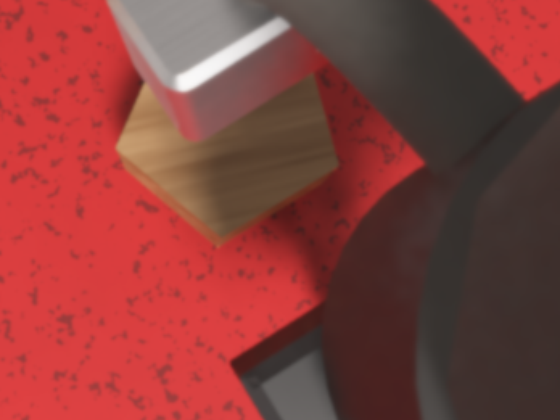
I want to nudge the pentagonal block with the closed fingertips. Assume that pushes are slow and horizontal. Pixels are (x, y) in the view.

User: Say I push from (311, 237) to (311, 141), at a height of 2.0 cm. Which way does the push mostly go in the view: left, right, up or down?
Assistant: up

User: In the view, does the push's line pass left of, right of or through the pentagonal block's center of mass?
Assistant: Right of it

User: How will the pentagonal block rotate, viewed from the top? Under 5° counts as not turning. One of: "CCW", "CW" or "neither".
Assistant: CCW
